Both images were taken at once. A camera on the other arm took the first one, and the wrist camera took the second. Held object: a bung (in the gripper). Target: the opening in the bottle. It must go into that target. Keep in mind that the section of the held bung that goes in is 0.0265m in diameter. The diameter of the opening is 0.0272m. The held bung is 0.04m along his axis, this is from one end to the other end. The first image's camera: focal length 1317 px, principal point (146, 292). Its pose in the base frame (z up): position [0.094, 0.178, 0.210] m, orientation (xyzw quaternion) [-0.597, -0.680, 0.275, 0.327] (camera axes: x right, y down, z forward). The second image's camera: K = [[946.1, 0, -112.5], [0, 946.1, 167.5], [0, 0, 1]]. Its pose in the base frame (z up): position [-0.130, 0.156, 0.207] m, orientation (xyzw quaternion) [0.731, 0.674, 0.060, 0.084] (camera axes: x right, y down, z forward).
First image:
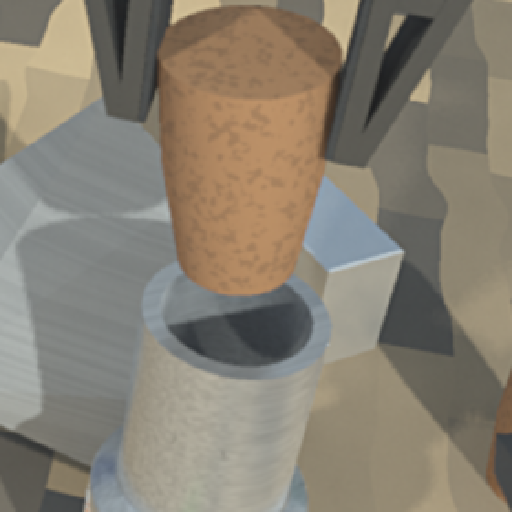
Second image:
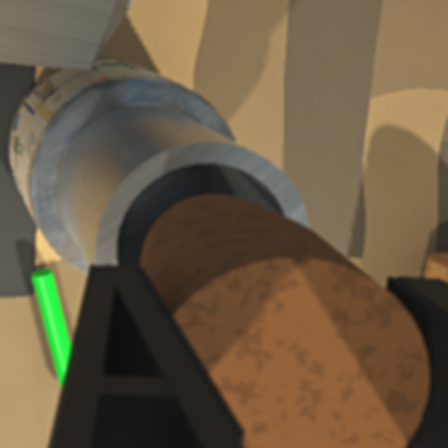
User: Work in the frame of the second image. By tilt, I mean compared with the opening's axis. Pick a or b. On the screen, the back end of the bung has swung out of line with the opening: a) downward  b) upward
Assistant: a

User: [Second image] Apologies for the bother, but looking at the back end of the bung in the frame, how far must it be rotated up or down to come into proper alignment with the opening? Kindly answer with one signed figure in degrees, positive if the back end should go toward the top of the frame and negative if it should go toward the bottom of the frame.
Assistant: +2°

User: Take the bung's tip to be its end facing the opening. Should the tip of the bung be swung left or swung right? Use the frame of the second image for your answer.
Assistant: It should be swung left.

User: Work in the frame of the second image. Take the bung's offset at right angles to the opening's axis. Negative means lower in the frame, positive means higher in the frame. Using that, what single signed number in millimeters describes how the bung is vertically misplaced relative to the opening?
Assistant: +1.2 mm

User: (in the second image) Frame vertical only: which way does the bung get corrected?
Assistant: Toward the bottom

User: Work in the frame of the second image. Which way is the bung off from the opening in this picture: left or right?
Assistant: left
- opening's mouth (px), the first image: (236, 313)
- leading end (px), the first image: (236, 257)
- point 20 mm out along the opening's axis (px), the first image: (256, 222)
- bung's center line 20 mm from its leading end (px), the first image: (242, 160)
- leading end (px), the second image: (212, 260)
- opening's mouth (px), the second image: (202, 246)
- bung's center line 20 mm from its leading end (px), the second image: (243, 311)
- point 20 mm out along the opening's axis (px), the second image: (245, 288)
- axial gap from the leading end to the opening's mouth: 11.3 mm
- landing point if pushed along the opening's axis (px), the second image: (190, 239)
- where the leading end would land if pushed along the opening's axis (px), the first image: (226, 306)
